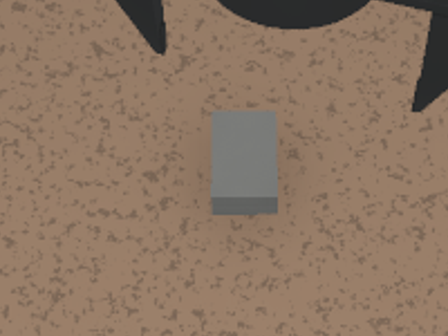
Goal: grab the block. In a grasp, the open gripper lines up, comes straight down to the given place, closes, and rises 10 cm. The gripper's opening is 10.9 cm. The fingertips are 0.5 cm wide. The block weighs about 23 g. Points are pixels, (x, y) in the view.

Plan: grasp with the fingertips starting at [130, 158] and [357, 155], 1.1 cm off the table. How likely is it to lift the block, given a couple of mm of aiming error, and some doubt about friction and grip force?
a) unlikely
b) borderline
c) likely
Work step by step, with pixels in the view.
Way in: clear.
The fingers overlap it by 0.6 cm from their tips.
Width at the pads: 3.0 cm
Once gripped, the pads press on it head-on.
Weight: about 23 g
Center of mass: [244, 162], 0.2 cm horizontally from the middle of where it's gripped
The pads can hold that.
Answer: c
